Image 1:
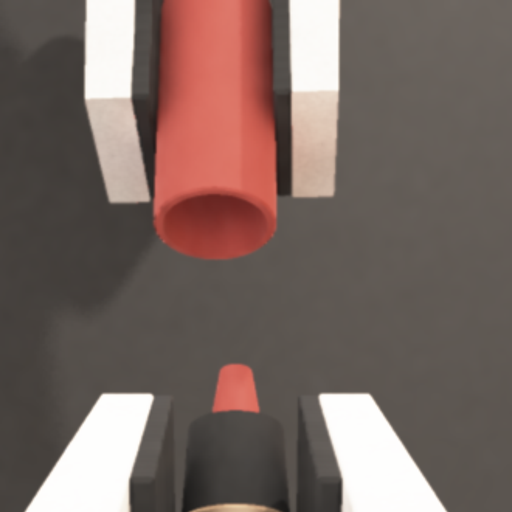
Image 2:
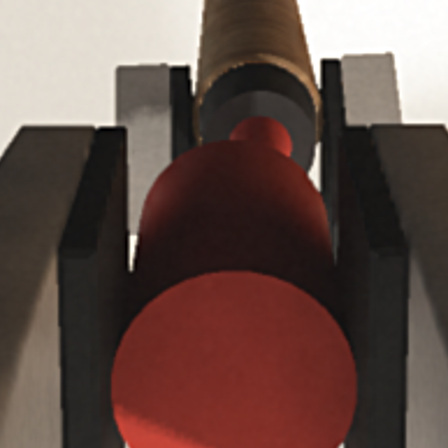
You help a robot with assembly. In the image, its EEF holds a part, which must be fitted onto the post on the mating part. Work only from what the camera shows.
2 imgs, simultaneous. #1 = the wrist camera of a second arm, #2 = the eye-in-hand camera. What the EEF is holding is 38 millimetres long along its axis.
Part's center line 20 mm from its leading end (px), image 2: x=233, y=304
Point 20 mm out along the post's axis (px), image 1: x=235, y=241
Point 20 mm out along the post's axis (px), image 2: x=264, y=222
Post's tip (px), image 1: x=235, y=371
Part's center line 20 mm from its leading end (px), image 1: x=216, y=110
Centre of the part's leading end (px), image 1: x=215, y=226
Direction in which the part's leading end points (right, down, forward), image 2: [-0.01, -0.23, 0.97]
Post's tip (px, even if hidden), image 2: x=261, y=166
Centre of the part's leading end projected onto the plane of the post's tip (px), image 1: x=213, y=372
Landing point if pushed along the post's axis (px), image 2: x=233, y=166
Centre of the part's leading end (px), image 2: x=233, y=230
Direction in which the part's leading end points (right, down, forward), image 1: [0.00, 0.91, -0.42]
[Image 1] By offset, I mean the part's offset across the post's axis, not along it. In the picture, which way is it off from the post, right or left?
left
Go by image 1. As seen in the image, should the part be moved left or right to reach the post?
Right
